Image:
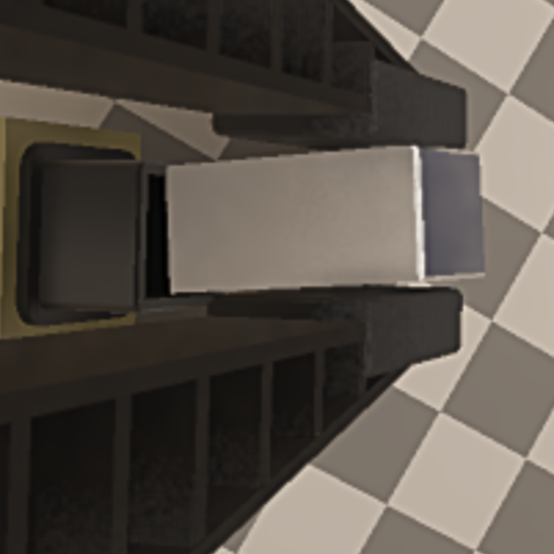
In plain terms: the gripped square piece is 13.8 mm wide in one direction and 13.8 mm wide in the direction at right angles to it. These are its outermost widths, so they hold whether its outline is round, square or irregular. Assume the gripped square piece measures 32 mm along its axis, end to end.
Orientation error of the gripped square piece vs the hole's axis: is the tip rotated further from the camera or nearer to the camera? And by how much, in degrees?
further, 9.7 degrees
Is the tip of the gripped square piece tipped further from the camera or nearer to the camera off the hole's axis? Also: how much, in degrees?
further, 9.7 degrees
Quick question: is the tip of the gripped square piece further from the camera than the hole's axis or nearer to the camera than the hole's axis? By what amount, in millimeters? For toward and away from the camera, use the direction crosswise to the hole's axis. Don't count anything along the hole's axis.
nearer, 9.0 mm
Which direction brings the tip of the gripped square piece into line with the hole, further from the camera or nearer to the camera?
further
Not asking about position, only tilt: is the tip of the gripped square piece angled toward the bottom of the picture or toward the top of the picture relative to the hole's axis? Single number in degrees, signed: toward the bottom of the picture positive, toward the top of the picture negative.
4.2
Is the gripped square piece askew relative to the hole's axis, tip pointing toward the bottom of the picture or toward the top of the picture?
down
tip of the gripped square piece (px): (207, 229)
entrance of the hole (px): (180, 236)
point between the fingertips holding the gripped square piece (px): (394, 218)
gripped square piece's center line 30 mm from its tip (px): (438, 214)
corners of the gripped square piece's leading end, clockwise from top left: (165, 171), (241, 175), (245, 283), (170, 288)
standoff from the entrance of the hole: 8.8 mm
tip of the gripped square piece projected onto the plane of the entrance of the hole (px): (137, 227)
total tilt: 10.6 degrees
